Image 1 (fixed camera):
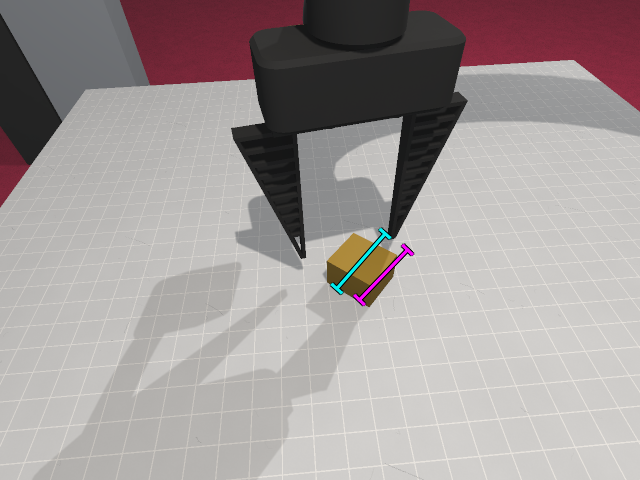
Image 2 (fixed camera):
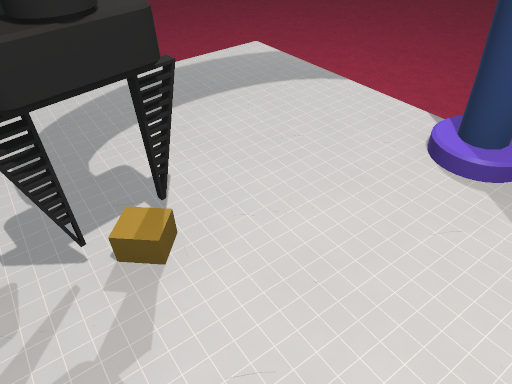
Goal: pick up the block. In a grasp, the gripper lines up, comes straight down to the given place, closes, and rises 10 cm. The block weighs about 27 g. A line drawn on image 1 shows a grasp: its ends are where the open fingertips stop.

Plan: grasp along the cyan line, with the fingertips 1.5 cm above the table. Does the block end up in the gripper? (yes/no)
yes
